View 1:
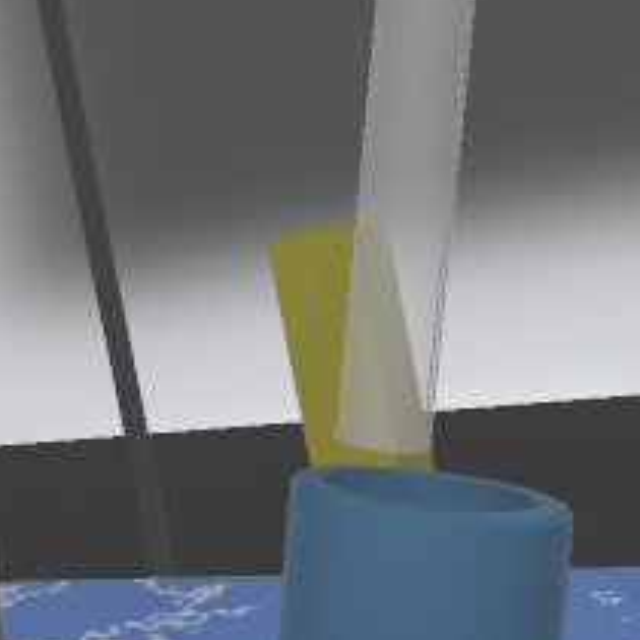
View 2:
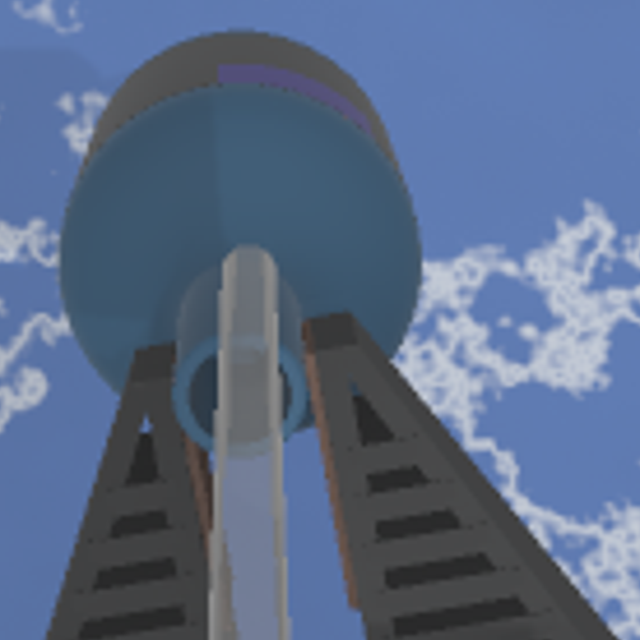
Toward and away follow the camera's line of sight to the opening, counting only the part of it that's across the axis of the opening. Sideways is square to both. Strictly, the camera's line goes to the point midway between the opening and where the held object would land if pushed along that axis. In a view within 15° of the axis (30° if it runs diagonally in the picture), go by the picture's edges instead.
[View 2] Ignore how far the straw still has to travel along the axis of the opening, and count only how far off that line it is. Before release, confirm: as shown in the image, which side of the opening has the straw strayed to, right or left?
Right
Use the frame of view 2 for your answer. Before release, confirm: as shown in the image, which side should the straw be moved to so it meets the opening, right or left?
Left
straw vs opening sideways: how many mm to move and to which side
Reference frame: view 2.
1 mm, left
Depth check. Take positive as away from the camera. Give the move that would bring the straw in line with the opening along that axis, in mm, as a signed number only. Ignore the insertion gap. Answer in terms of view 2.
+14
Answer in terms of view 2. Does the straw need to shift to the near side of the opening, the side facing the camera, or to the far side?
far
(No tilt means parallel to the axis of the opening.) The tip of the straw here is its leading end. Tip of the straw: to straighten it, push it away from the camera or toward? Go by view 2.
Away
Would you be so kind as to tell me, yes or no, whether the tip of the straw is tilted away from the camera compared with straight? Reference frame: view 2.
No
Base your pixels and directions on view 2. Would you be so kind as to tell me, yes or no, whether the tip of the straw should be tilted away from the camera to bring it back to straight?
Yes
